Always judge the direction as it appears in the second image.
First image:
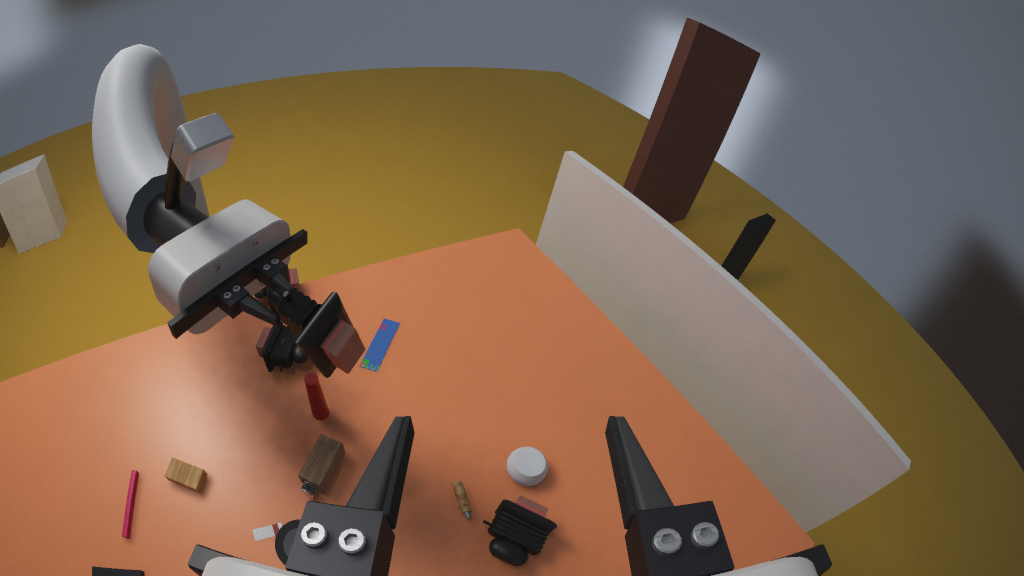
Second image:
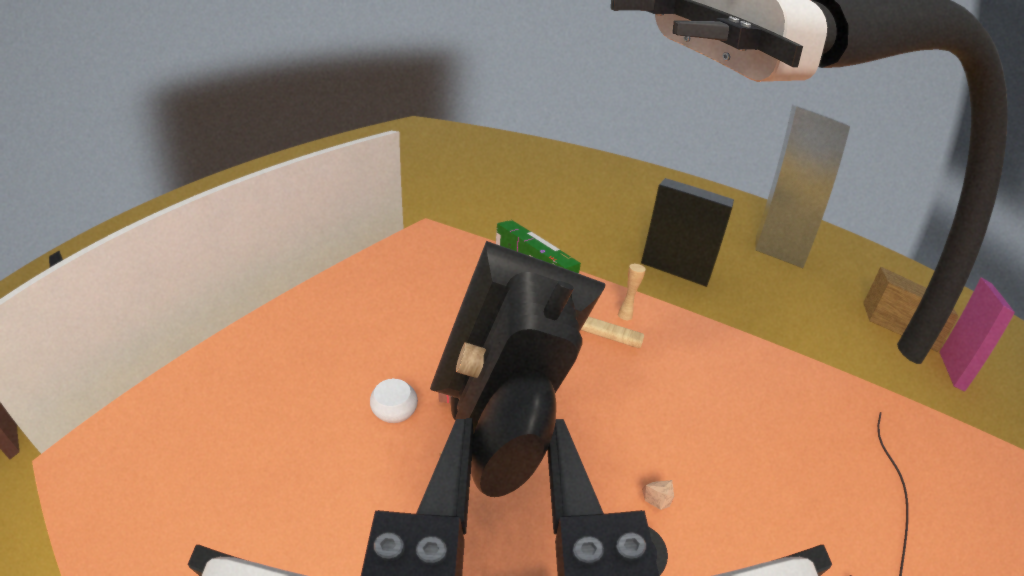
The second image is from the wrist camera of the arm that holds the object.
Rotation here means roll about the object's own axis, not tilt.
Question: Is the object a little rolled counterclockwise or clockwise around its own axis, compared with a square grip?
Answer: clockwise
